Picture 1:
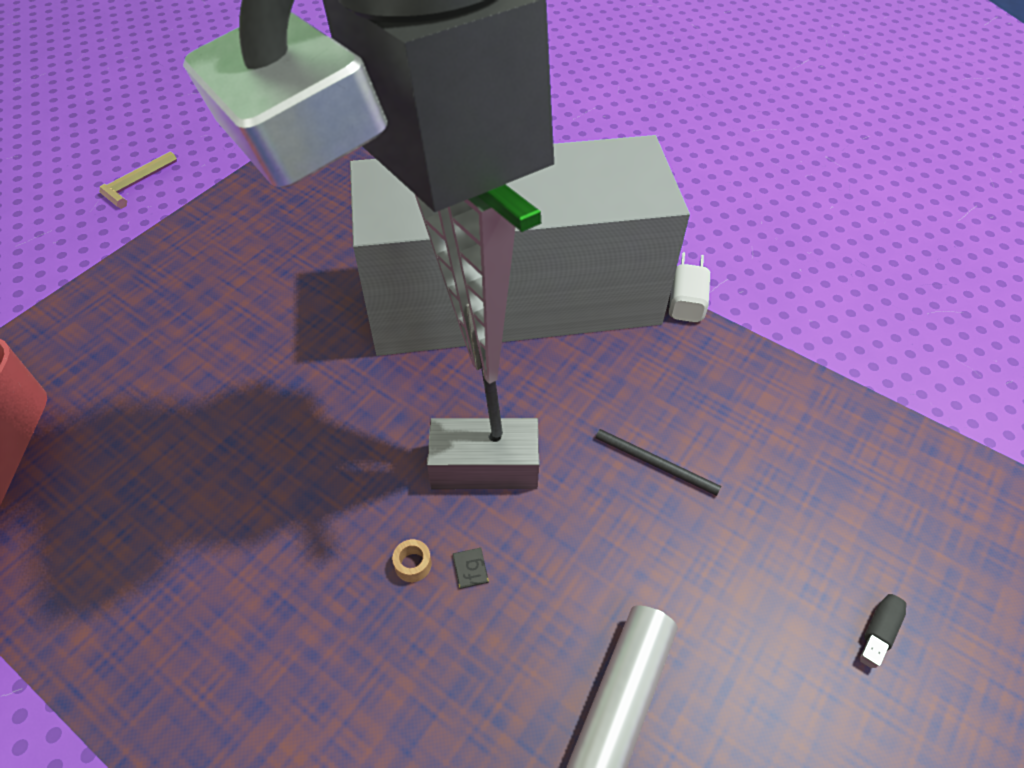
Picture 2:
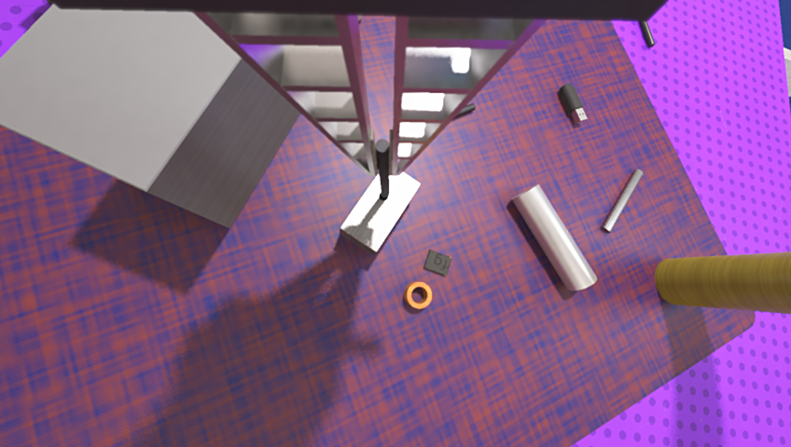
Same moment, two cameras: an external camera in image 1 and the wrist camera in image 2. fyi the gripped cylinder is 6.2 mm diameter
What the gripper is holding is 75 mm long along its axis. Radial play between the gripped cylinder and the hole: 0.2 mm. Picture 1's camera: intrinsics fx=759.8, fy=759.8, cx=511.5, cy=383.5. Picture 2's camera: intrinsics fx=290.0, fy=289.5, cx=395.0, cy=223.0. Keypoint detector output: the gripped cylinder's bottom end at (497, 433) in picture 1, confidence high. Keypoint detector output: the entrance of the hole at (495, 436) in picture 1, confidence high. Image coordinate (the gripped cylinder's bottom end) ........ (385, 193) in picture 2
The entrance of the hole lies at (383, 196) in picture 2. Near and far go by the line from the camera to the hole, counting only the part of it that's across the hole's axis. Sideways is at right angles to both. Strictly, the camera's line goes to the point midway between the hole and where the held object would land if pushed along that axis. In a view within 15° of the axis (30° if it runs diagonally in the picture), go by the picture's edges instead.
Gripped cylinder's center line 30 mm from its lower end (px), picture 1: (491, 394)
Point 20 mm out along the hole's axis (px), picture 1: (494, 415)
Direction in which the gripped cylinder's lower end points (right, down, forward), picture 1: [0.08, 0.71, 0.70]
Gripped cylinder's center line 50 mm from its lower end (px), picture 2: (383, 166)
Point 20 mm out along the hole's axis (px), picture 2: (388, 187)
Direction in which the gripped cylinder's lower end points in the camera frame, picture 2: [-0.02, 0.18, 0.98]
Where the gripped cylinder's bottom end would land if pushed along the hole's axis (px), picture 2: (384, 194)
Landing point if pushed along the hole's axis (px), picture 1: (497, 436)
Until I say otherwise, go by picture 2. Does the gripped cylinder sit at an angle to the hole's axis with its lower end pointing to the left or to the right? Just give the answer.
Right
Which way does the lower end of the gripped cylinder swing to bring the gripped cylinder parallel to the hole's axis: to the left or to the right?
Left
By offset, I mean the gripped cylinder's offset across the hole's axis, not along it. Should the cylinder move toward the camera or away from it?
toward
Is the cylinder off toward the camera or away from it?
away
